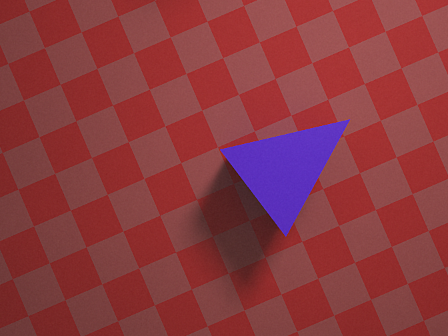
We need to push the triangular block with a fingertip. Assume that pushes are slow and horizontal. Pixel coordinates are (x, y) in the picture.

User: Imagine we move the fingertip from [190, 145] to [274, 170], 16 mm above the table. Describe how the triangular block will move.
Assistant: It slides along with almost no turn.
